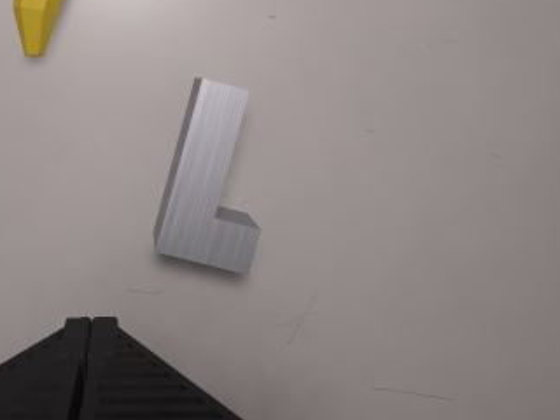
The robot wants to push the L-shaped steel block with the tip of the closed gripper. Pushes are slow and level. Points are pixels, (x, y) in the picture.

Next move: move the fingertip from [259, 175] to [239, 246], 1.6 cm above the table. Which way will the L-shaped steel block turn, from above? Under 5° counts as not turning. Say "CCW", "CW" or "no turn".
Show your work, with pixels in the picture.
In the picture, it goes mostly down.
The center of mass is at [204, 181].
The push's line passes right of the center of mass.
Pushing down, right of the center of mass, turns it clockwise.
Answer: CW
